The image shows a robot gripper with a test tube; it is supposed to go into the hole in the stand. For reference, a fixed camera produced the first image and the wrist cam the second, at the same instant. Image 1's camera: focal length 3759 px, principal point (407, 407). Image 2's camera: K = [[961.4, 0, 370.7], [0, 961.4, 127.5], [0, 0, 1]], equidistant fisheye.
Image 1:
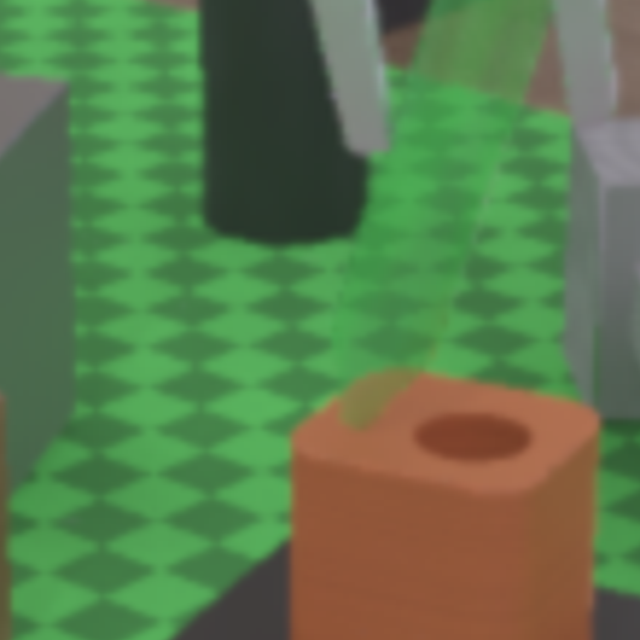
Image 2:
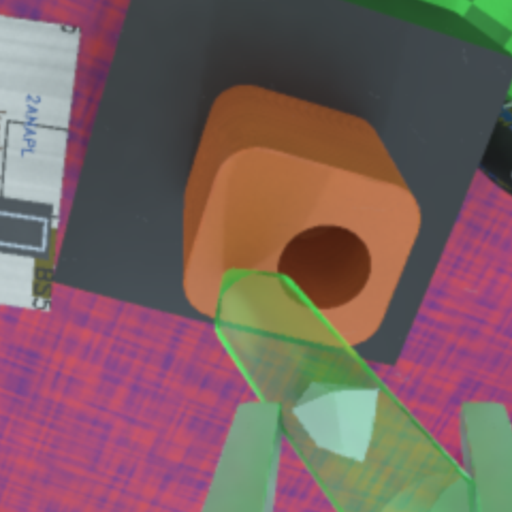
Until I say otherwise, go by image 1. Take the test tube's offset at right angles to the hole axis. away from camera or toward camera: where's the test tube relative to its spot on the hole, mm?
away from camera, 1.2 mm
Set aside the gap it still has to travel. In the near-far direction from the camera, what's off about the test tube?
It's too far from the camera.
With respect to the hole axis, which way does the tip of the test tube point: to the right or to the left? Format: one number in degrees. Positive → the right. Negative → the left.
-16.0
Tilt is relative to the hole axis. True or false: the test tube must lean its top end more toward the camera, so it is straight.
False
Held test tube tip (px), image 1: (354, 422)
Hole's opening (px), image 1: (472, 437)
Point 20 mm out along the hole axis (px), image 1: (476, 307)
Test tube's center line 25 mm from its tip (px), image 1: (405, 270)
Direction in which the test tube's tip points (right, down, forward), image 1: [-0.29, 0.86, 0.42]
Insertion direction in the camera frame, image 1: [-0.02, 0.92, 0.40]
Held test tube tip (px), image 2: (232, 278)
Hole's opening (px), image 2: (324, 268)
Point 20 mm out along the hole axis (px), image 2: (340, 321)
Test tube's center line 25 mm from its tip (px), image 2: (282, 344)
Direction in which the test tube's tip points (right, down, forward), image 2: [-0.44, -0.29, 0.85]
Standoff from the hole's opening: 1.3 mm
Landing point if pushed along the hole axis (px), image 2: (231, 274)
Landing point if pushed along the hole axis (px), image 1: (354, 431)
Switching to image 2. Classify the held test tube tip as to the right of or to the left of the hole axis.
Left
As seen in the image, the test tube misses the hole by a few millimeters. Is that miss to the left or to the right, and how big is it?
To the left, 16.9 mm
